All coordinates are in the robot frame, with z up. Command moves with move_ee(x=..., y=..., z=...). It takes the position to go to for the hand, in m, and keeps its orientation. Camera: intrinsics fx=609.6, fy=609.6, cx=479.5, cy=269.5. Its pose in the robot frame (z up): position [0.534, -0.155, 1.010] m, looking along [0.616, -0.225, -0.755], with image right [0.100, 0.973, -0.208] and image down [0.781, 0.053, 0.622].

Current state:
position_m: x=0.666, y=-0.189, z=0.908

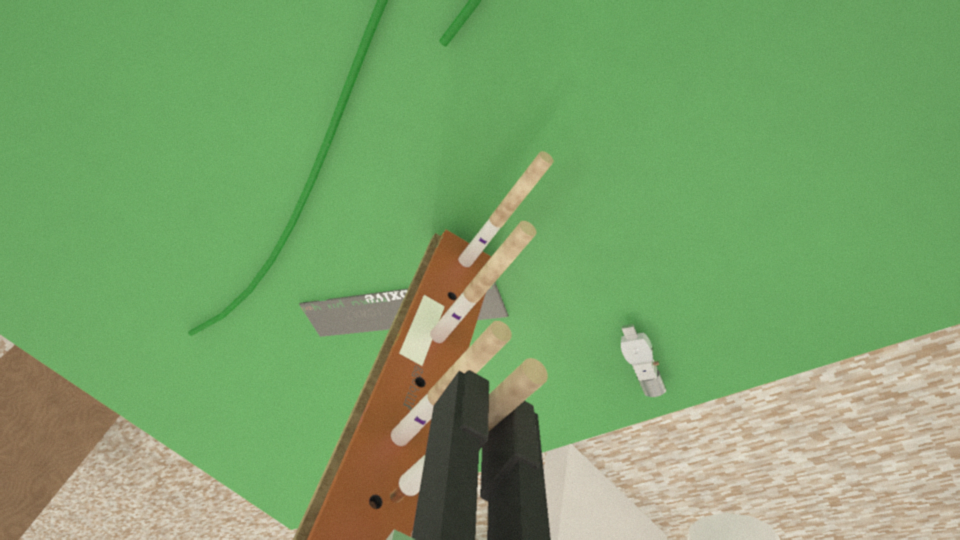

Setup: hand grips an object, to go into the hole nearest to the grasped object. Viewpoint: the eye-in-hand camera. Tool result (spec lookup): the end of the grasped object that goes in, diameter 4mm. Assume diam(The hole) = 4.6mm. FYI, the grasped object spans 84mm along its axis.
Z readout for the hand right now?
0.908
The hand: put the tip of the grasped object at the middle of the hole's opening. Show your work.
Now at x=0.666, y=-0.189, z=0.908
Move by x=0.005, y=-0.008, z=0.000
x: 0.666 + 0.005 = 0.671
y: -0.189 - 0.008 = -0.197
z: 0.908 + 0.000 = 0.908
Final answer: move_ee(x=0.671, y=-0.197, z=0.908)
